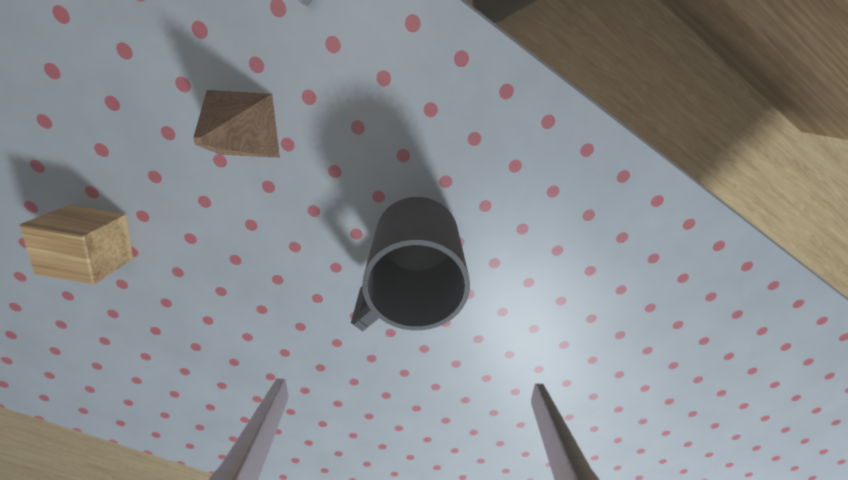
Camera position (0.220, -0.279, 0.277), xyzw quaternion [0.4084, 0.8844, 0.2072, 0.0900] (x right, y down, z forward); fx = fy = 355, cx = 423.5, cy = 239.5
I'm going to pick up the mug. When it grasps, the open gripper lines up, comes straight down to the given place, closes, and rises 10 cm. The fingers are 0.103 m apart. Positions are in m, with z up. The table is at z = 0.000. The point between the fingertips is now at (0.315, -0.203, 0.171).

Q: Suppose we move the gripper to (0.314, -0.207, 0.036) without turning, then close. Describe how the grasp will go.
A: It's held firmly, and lifts cleanly.

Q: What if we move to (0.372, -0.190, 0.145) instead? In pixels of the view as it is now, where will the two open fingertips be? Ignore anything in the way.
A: (268, 417) and (457, 420)

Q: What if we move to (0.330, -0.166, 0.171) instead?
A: (340, 442) and (562, 445)

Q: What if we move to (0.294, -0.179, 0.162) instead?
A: (368, 369) and (599, 374)

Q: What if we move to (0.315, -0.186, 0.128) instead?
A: (342, 337) and (531, 341)

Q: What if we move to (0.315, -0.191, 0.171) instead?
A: (311, 400) and (550, 404)

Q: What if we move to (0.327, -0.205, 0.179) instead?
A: (261, 418) and (514, 422)

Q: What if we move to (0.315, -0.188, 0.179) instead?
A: (313, 422) and (563, 426)

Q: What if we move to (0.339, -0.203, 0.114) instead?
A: (298, 330) and (475, 334)
